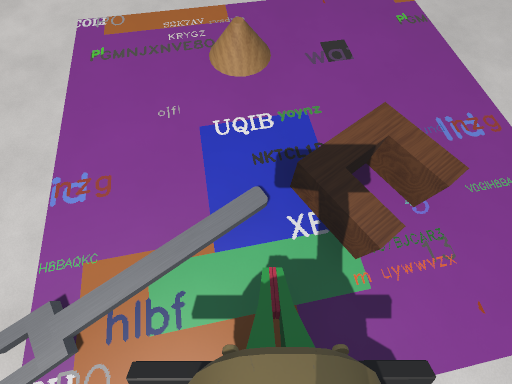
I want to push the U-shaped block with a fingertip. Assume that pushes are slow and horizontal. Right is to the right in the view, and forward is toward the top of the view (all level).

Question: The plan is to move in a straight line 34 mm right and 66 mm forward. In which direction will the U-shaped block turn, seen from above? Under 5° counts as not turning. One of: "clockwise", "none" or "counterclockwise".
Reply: clockwise

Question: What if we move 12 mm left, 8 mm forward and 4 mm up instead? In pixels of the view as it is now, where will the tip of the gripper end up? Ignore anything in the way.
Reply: (249, 253)

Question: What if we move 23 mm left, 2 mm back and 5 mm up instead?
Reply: (228, 273)
